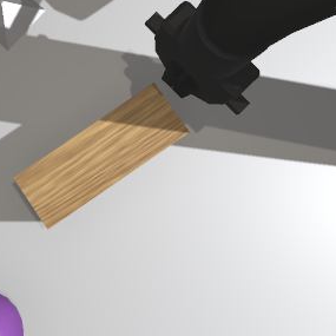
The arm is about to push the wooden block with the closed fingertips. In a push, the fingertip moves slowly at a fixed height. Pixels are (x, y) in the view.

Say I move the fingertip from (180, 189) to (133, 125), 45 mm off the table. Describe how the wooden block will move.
It slides, and turns counterclockwise by about 35° (seen from above).
